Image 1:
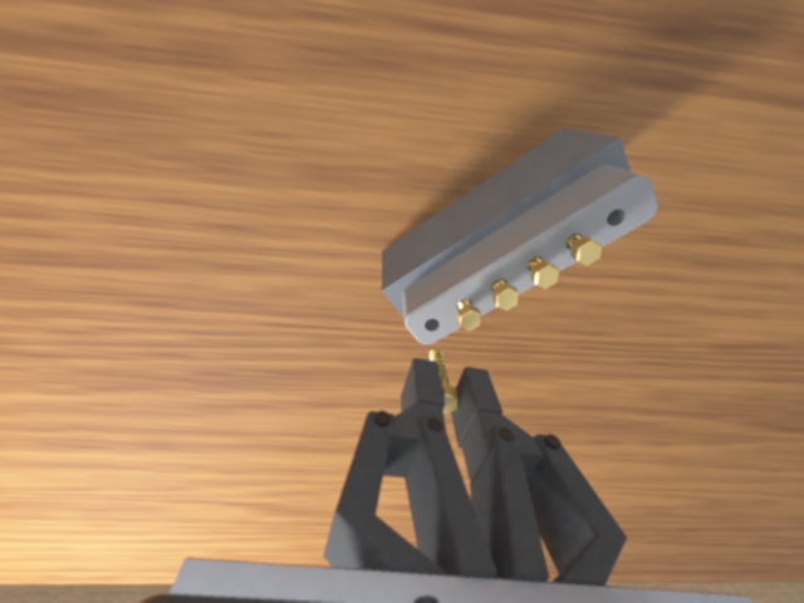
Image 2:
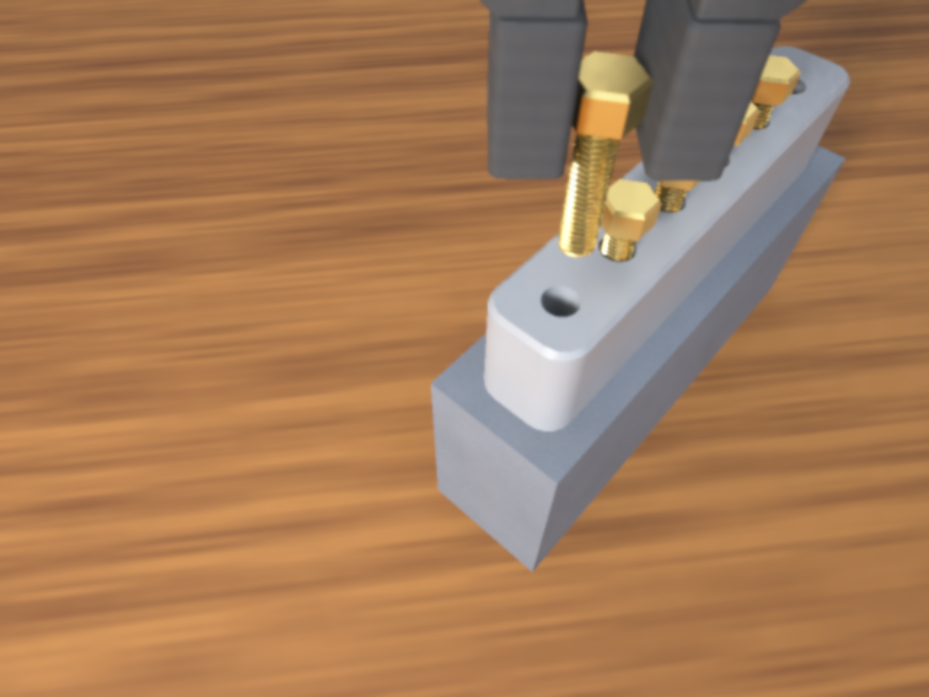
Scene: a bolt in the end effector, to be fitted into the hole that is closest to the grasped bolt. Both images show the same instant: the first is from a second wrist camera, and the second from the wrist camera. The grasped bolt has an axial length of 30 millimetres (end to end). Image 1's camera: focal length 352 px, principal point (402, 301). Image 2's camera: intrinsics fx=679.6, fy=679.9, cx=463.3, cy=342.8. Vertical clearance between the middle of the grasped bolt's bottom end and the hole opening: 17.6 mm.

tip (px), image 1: (435, 353)
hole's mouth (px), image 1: (432, 325)
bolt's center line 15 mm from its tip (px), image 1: (440, 377)
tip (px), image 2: (576, 244)
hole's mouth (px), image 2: (560, 301)
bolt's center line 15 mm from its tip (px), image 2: (591, 168)
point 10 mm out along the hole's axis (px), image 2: (567, 263)
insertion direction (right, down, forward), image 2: [0.00, 0.58, 0.82]
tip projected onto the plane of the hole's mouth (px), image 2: (562, 313)
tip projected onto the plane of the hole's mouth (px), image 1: (430, 330)

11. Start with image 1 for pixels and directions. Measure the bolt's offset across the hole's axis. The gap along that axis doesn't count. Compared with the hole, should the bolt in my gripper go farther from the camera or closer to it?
It should go closer to the camera.

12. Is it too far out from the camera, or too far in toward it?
Too far out from the camera, 2.6 mm.

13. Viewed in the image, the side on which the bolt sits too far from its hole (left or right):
Left

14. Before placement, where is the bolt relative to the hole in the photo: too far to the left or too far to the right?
It's too far to the left.
